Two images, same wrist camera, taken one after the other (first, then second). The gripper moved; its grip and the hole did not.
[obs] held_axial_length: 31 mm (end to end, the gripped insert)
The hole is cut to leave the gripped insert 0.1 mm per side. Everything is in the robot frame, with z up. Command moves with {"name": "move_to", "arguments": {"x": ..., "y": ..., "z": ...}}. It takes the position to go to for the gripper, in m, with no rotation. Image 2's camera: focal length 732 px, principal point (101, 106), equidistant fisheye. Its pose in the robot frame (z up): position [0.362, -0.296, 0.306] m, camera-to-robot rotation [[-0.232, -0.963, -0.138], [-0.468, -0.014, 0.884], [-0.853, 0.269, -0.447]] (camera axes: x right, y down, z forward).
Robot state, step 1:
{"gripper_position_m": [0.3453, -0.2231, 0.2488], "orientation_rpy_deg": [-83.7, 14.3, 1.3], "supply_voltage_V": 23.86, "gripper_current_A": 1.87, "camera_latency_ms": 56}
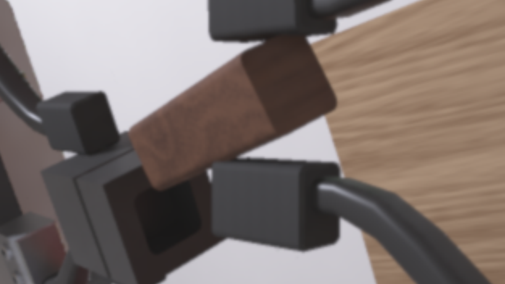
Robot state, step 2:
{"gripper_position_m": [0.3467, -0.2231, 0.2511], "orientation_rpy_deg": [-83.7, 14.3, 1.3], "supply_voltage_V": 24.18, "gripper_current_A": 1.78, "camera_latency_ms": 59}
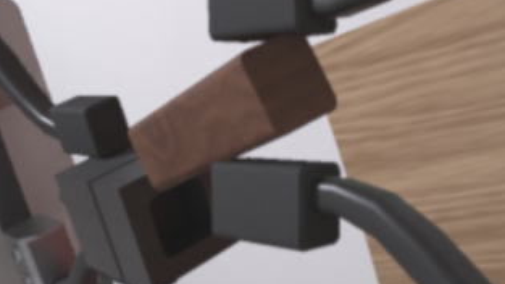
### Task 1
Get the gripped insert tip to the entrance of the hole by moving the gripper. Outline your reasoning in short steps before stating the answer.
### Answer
Now at [0.3467, -0.2231, 0.2511]
Move by [-0.0124, 0.0042, -0.0023]
x: 0.3467 - 0.0124 = 0.3343
y: -0.2231 + 0.0042 = -0.2189
z: 0.2511 - 0.0023 = 0.2488
So: {"name": "move_to", "arguments": {"x": 0.3343, "y": -0.2189, "z": 0.2488}}

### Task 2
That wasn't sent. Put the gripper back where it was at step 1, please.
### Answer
{"name": "move_to", "arguments": {"x": 0.3453, "y": -0.2231, "z": 0.2488}}
